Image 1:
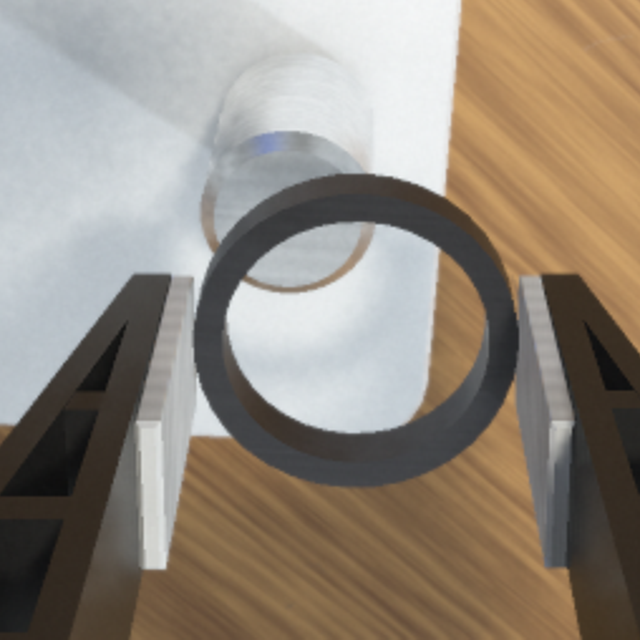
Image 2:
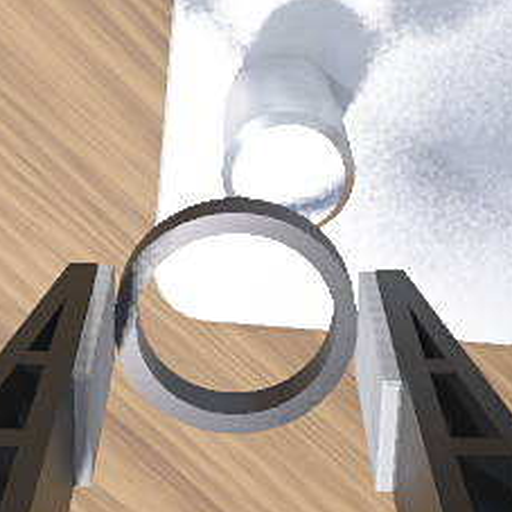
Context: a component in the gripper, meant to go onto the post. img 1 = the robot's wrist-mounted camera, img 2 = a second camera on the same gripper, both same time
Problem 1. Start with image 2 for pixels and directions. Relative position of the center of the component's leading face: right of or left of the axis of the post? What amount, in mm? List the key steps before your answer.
Leading end at [235, 306], post at [288, 178]
Gap along the axis ≈ 36.7 mm
Pushed straight on, it lands at [236, 204]
Its miss has a component of 54.0 px left
Scale that way ≈ 5.69 px/mm
Offset = 54.0 / 5.69 = 9.5 mm
Answer: 9.5 mm left
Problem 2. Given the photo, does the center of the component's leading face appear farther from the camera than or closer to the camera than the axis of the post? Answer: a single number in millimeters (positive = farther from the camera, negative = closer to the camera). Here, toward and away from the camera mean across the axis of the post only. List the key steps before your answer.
Image 2: leading end at [235, 306], post at [288, 178]
Image 1: leading end at [356, 318], post at [287, 219]
Let g be the gap along the axis, d the offset away from image 2's camera, and s the offset to the right in image 2
s ≈ -9.5 mm
In image 2 it looks 17.5 mm out along the axis: 0.38 g + 0.92 d + 0.05 s = 17.5
In image 1 it looks 10.0 mm out along the axis: 0.42 g - 0.89 d + 0.17 s = 10.0
Solving: g = 36.8 mm, d = 4.3 mm
Answer: +4.3
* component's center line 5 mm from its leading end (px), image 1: [356, 341]
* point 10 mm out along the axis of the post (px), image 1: [284, 252]
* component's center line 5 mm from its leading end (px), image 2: [235, 323]
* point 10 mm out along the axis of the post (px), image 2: [291, 201]
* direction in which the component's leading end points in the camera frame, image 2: [-0.01, -0.26, 0.96]
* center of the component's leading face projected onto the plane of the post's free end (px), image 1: [356, 184]
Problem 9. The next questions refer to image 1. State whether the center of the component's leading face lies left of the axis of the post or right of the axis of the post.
right
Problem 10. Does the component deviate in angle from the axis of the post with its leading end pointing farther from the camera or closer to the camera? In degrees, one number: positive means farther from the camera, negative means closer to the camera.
0
